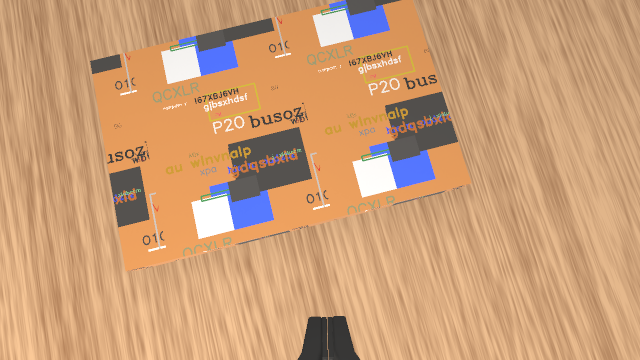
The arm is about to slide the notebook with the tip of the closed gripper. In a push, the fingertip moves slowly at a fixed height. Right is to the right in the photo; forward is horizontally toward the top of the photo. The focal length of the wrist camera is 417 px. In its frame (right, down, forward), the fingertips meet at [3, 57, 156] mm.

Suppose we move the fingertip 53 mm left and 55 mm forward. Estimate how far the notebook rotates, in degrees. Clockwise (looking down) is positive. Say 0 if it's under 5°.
23
